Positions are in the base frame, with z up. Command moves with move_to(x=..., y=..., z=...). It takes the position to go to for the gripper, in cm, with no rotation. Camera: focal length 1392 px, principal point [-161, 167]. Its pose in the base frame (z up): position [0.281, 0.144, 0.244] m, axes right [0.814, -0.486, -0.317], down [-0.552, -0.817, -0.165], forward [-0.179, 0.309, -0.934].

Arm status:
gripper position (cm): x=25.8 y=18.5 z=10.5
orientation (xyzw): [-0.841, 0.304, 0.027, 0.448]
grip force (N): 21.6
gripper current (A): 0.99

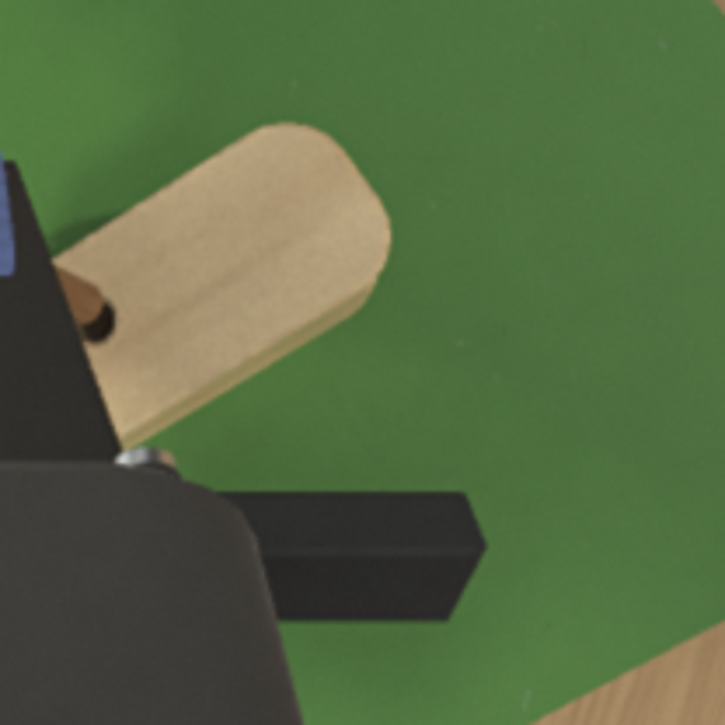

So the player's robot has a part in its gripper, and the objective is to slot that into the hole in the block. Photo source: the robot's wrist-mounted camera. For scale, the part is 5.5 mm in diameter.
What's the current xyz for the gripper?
x=25.8 y=18.5 z=10.5
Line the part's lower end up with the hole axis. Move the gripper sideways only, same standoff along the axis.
move_to(x=25.8, y=18.3, z=10.5)
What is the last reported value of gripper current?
0.99 A
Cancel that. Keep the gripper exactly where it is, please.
move_to(x=25.8, y=18.5, z=10.5)
